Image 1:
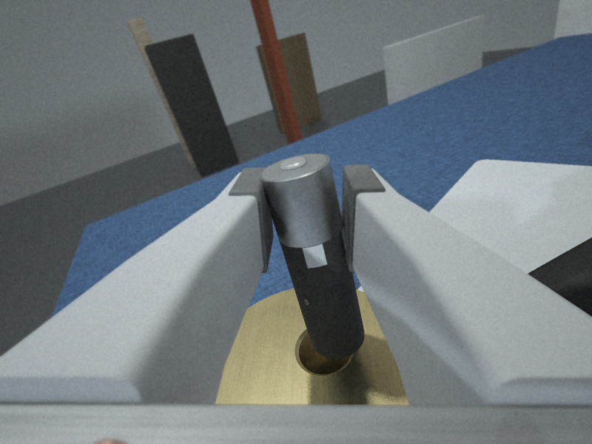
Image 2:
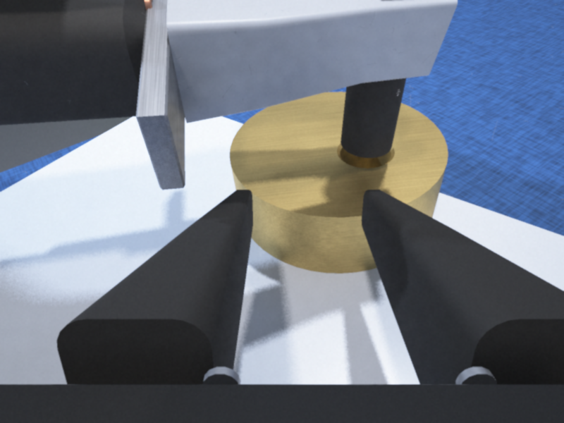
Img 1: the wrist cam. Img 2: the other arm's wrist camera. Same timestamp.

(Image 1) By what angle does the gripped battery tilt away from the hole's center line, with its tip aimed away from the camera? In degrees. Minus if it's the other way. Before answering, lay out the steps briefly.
Tip at [337, 335]
50 mm back along its center line: [308, 225]
If it were straight, that would be at [308, 230]
The difference has a component of 4.9 px away from the camera
At about 1.69 px/mm, that's 4.9 / 1.69 = 2.9 mm
Its tail end leans asin(2.9 / 50) = 3° that way, so its tip points towards the camera
=> -3
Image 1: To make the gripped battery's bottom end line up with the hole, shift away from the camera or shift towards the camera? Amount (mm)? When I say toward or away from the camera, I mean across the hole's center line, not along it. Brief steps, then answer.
Image 1: tip at [337, 335], hole at [324, 346]
Image 2: tip at [365, 143], hole at [365, 150]
Let g be the gap along the axis, d the offset away from image 1's camera, and s the offset to the right in image 1
s ≈ 6.2 mm
In image 1 it looks 2.2 mm out along the axis: 0.6 g + 0.8 d - 0.03 s = 2.2
In image 2 it looks -0.1 mm across the axis (right is positive): 0.88 d + 0.48 s = -0.1
Solving: g = 8.6 mm, d = -3.5 mm
=> away, 3.5 mm
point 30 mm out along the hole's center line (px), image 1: [307, 294]
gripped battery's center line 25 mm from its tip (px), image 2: [374, 86]
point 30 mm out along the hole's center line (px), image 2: [371, 87]
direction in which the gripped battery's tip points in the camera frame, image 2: [0.01, 0.73, 0.69]
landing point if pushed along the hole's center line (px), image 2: [364, 160]
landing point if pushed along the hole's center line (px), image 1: [341, 349]
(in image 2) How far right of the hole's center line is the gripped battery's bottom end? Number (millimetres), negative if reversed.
-0.1
